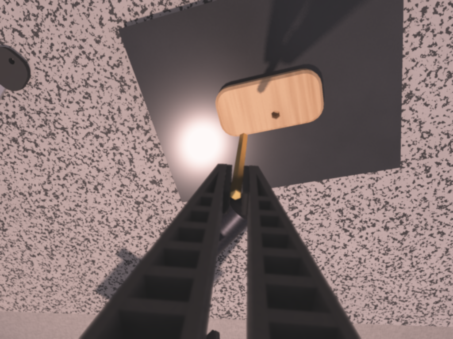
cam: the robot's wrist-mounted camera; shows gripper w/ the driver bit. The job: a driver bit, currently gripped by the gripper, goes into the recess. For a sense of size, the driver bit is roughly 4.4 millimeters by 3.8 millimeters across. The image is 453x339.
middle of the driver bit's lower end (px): [243, 136]
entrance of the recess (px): [275, 114]
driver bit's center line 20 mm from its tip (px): [240, 155]
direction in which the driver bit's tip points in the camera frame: [0.10, -0.51, 0.86]
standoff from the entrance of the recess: 0.037 m
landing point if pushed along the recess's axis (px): [246, 115]
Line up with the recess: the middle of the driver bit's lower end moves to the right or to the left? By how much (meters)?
0.018 m right
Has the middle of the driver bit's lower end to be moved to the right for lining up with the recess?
yes
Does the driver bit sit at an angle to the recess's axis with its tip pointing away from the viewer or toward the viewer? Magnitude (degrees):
4° toward
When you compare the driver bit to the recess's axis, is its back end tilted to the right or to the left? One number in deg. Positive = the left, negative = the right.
1
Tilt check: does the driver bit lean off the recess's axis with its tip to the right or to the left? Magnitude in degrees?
1° right
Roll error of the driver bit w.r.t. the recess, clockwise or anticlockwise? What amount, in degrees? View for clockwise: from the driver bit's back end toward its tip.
Can't tell exactly from this view: somewhere between 23° clockwise and 10° anticlockwise. A closer look or another angle would help.
